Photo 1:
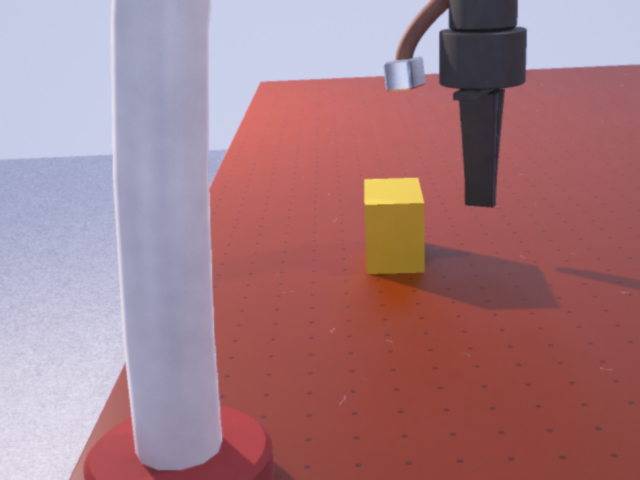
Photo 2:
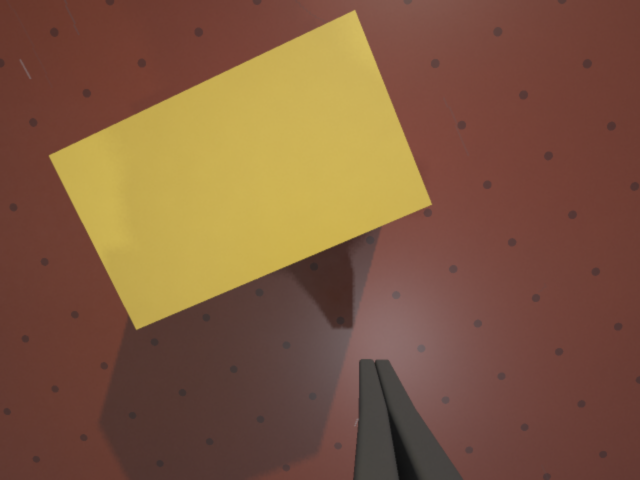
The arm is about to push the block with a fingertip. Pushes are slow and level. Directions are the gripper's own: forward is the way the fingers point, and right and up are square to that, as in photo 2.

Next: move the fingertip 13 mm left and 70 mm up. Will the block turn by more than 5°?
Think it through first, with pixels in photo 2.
The push goes from (373, 397) to (329, 159).
In photo 2, it goes mostly up.
The center of mass is at (263, 186). Projected to the push's height, it's at (254, 183).
The push's line passes right of the center of mass.
Pushing up, right of the center of mass, turns it counterclockwise.
Answer: Yes

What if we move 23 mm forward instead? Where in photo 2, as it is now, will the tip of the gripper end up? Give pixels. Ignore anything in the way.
(365, 360)

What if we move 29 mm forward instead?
(363, 354)
